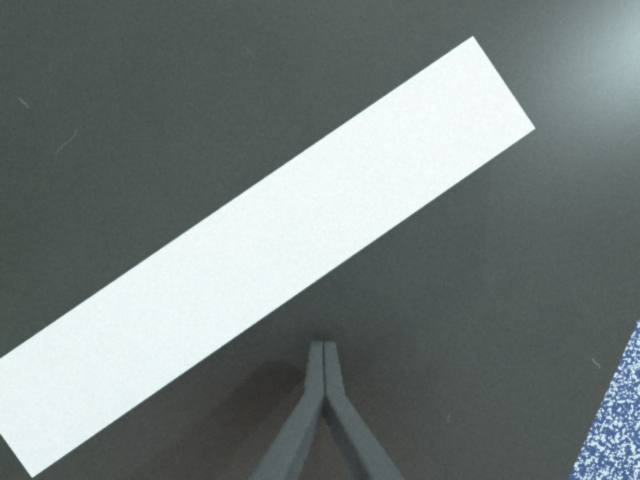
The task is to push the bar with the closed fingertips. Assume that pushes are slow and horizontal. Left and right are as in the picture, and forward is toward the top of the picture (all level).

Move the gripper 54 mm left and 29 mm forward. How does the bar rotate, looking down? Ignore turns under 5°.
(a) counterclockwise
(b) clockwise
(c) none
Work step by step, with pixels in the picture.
The push goes from (322, 353) to (178, 278).
In the picture, it goes mostly left.
The center of mass is at (261, 251).
The push's line passes below the center of mass.
Pushing left, below the center of mass, turns it clockwise.
Answer: b

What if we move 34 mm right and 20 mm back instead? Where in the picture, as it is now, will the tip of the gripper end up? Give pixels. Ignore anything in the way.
(410, 405)

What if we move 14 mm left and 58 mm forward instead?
(286, 203)

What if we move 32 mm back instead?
(322, 435)
